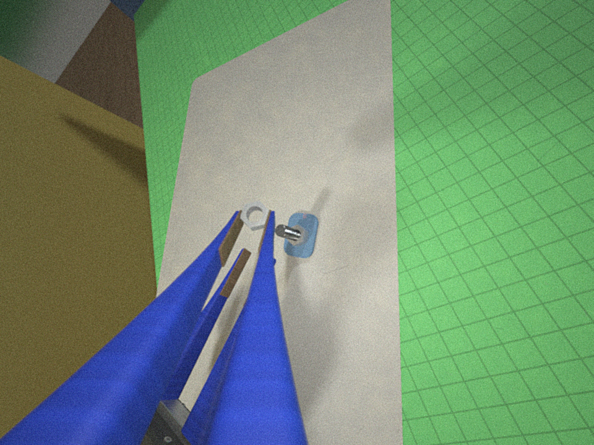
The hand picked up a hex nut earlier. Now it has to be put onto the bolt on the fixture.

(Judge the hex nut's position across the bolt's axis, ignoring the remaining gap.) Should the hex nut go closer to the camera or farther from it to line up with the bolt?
Farther
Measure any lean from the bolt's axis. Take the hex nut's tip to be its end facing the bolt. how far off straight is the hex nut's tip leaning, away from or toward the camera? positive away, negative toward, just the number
+26°
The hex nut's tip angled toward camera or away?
away
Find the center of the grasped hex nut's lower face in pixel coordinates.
(257, 218)
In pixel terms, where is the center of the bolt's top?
(280, 230)
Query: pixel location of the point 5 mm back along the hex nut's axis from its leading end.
(255, 215)
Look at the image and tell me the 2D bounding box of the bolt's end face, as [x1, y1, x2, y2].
[274, 224, 285, 236]
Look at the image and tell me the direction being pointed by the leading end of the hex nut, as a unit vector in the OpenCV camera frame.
[0.00, 0.28, 0.96]
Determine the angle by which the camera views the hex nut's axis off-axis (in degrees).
20 deg
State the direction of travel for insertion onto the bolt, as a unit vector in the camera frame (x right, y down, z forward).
[0.48, 0.20, 0.86]
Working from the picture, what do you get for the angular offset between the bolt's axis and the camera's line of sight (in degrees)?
35 deg
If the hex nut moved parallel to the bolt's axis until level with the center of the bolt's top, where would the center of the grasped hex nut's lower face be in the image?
(283, 226)
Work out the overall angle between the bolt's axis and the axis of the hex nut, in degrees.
29 deg
